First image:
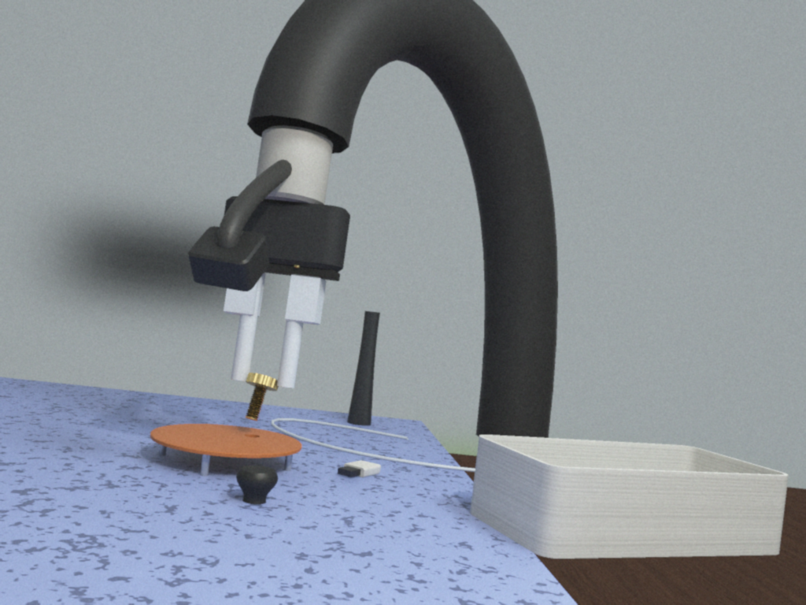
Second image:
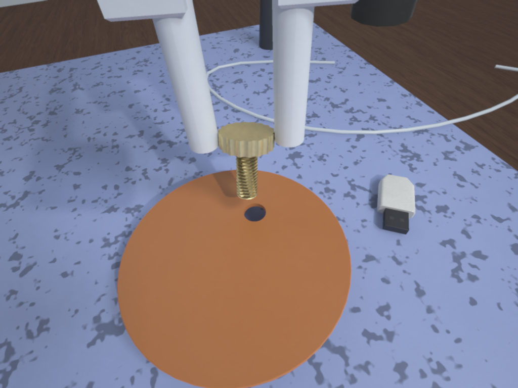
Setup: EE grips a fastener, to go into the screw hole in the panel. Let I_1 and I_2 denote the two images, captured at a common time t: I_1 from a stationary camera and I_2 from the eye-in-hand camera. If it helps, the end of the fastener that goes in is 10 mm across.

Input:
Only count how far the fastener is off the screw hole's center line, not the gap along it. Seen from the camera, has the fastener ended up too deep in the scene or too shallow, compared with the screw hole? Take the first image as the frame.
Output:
Too deep
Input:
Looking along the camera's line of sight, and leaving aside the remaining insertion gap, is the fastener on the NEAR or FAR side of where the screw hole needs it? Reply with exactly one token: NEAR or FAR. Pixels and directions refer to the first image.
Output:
FAR
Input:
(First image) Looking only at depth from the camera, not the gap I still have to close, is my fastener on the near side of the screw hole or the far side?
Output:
It's on the far side.
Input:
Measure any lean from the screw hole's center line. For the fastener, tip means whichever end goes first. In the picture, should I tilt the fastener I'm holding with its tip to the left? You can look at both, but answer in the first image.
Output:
No
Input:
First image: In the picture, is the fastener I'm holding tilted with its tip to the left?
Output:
Yes
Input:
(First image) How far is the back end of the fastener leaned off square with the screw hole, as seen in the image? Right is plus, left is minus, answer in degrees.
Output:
10°
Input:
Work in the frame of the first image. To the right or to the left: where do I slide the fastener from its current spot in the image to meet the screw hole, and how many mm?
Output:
To the right, 2 mm
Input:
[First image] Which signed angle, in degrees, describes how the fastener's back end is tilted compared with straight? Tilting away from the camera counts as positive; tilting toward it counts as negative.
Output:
+15°
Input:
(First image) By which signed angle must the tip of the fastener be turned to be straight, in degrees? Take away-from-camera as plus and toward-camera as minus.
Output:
+15°
